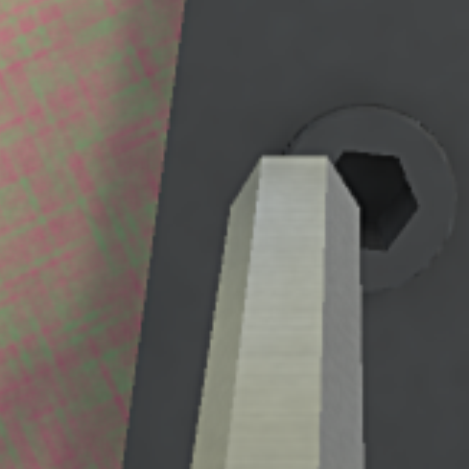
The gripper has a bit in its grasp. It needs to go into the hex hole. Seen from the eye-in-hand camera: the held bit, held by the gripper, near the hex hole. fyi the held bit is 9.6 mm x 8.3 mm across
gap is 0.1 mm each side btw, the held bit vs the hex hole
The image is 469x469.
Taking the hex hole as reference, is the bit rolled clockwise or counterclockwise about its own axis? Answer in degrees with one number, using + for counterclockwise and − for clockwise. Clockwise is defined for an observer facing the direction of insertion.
8

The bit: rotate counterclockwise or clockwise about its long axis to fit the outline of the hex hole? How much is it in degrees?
clockwise, 8°

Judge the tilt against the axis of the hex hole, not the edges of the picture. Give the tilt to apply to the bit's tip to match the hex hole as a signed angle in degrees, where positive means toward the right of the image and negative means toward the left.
-3°

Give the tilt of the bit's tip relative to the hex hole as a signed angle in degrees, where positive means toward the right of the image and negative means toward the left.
+3°

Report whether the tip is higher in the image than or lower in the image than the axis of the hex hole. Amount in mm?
higher, 4.6 mm

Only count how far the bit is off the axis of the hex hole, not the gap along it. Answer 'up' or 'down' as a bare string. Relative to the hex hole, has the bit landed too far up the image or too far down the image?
up

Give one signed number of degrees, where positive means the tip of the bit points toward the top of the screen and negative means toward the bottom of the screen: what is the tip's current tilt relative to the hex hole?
16

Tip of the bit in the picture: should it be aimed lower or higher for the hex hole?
lower

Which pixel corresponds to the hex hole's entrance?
(365, 200)

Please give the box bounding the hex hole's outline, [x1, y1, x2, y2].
[313, 151, 416, 250]

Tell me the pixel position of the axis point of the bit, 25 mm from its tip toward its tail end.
(281, 406)

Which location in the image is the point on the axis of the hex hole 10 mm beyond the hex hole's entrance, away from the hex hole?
(374, 226)

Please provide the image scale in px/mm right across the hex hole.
11.1

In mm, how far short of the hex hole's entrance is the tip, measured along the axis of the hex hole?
Unclear from nearly end-on: about 9 to 24 mm. A side view would settle it.

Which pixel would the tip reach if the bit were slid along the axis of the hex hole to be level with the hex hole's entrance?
(287, 149)
